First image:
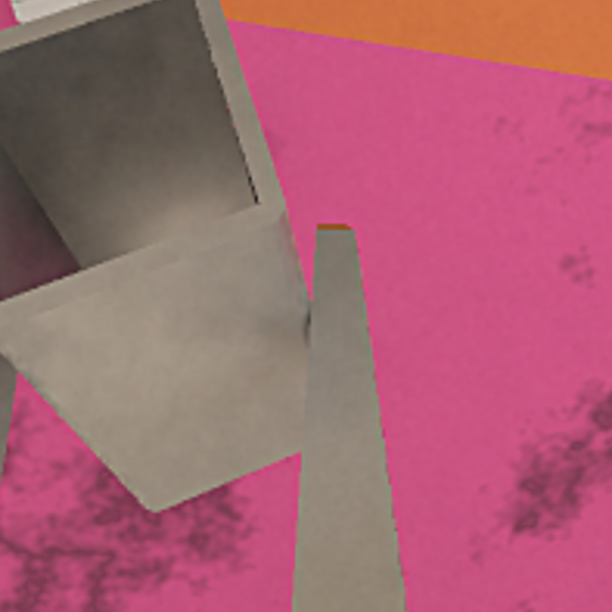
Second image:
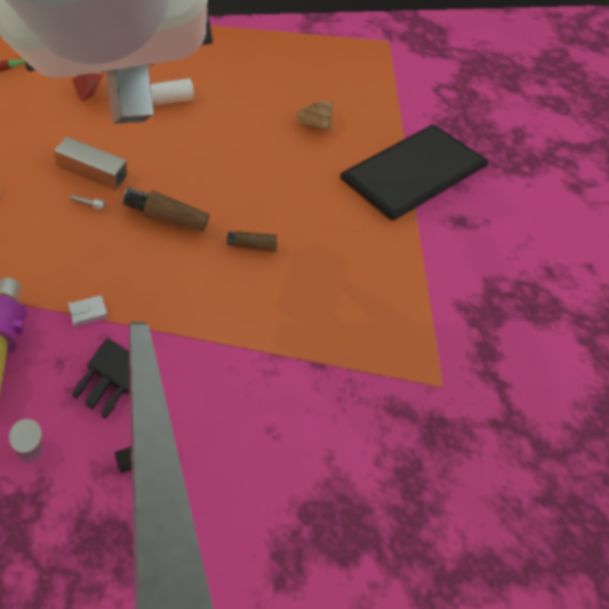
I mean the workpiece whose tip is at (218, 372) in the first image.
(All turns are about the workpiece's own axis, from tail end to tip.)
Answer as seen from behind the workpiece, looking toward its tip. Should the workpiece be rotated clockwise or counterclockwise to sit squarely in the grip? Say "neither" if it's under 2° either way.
Clockwise
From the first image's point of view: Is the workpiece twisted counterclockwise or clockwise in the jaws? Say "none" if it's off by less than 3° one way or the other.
Counterclockwise
